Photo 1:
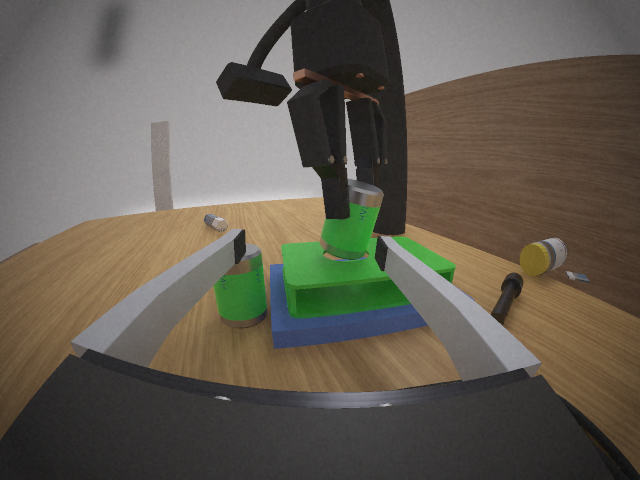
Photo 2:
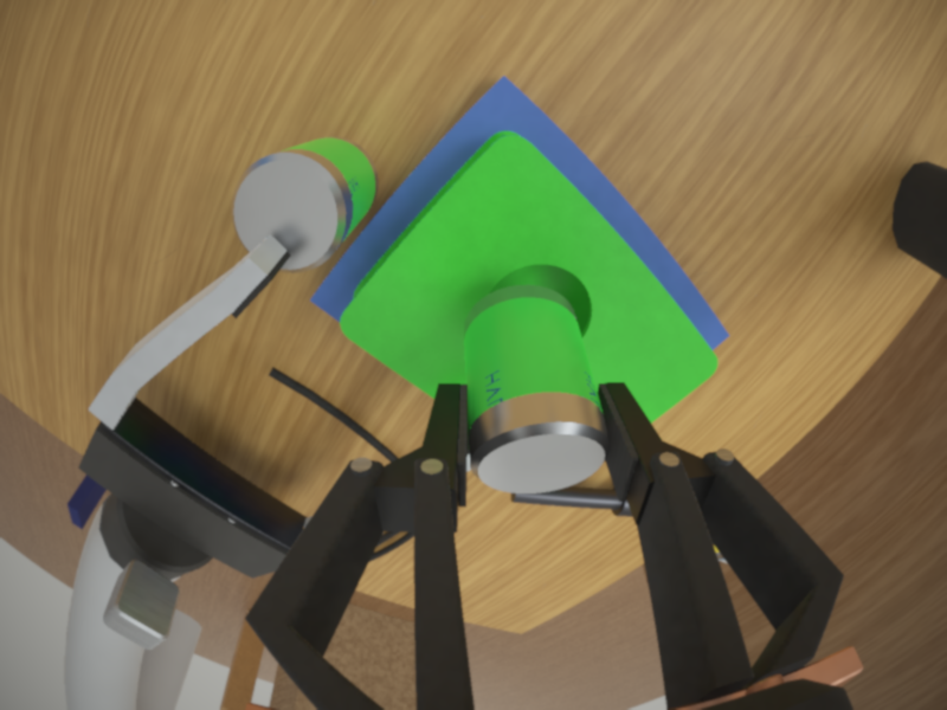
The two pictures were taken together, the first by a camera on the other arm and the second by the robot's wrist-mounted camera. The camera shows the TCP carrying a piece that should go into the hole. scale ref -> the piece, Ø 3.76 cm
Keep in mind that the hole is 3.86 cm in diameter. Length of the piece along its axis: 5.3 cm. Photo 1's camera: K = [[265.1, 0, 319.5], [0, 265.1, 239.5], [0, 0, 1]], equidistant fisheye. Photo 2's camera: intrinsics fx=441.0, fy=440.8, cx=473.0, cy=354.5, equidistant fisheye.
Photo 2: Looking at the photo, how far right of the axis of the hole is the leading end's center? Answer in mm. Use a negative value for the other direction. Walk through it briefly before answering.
Leading end at (519, 324), hole at (538, 315)
Gap along the axis ≈ 5.6 mm
Pushed straight in, it lands at (517, 316)
Its miss has a component of 20.3 px left
Scale that way ≈ 2.87 px/mm
Offset = 20.3 / 2.87 = 7.1 mm
Final answer: -7.1
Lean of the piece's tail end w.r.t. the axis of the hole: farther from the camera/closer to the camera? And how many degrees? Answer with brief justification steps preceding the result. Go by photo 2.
If it were straight, the piece would be seen about 29° from end-on
It's seen about 45° from end-on
Its tail end leans 45 - 29 = 16° farther from the camera, so its leading end points closer to the camera
Final answer: 16° farther
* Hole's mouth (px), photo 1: (346, 253)
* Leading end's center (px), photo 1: (341, 249)
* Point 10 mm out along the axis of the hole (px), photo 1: (346, 241)
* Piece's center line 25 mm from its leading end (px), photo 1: (350, 220)
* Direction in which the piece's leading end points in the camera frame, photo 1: [-0.22, 0.89, 0.39]
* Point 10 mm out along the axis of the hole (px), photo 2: (542, 330)
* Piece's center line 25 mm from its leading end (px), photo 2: (529, 382)
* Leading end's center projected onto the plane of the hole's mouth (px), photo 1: (341, 255)
